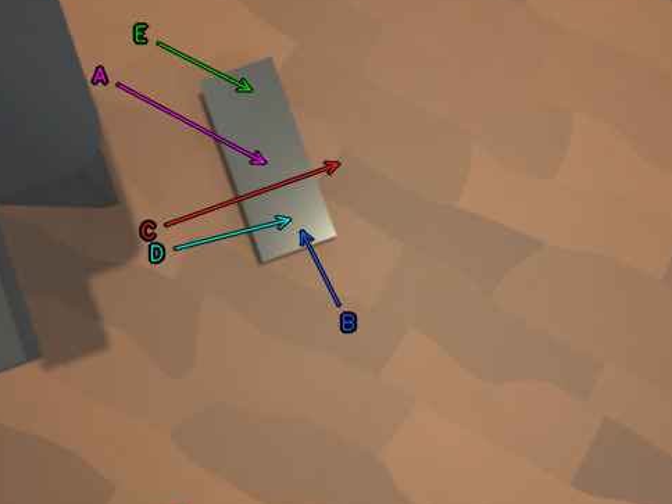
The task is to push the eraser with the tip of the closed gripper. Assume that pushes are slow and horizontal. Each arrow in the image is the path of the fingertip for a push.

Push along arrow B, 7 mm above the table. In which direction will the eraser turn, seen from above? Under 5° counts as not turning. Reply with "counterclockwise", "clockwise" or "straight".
straight
